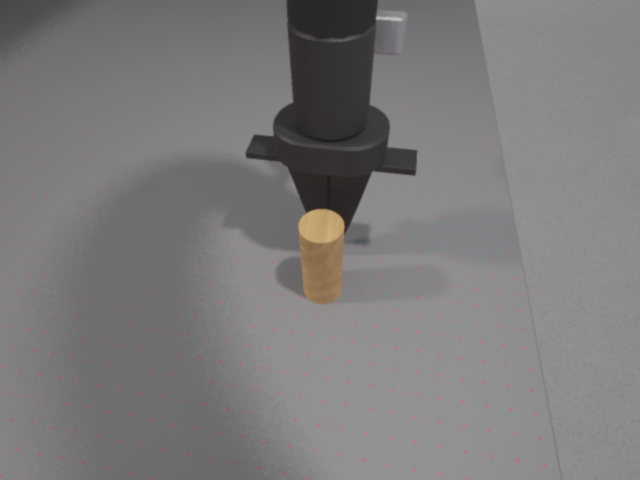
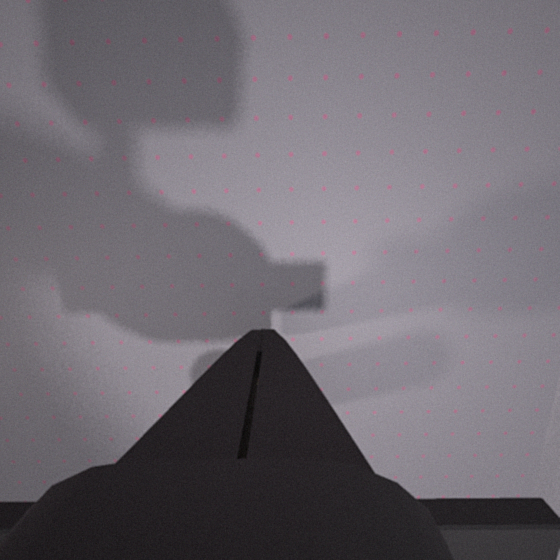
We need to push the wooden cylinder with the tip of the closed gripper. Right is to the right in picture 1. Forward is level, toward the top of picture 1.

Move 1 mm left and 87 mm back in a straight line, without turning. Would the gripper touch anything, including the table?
Yes.
